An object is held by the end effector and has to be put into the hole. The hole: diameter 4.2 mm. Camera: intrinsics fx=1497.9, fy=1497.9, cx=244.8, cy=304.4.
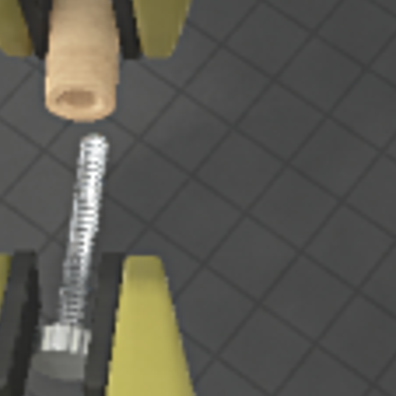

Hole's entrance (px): [80, 102]
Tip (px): [95, 141]
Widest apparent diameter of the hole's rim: 37 px
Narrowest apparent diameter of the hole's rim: 19 px
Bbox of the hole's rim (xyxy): [61, 92, 98, 112]
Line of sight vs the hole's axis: 58°
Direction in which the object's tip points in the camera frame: [0.07, -0.88, 0.48]
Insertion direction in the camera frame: [0.01, -0.91, 0.41]
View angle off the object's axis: 56°
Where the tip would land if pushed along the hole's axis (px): [99, 82]
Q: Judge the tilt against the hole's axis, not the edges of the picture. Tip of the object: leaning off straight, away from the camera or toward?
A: Away
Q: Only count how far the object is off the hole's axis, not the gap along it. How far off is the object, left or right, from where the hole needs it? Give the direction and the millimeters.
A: 2 mm right
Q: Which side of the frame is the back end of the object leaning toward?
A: Left
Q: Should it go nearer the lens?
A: No
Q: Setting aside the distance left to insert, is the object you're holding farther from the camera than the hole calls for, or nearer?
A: Nearer
